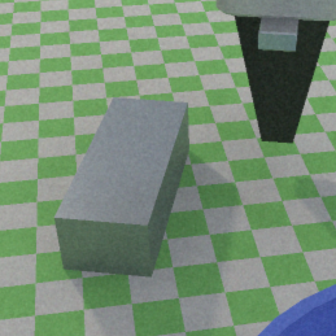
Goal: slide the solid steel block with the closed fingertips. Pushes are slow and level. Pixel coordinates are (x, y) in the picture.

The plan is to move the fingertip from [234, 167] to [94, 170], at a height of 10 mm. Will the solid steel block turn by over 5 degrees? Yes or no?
Yes
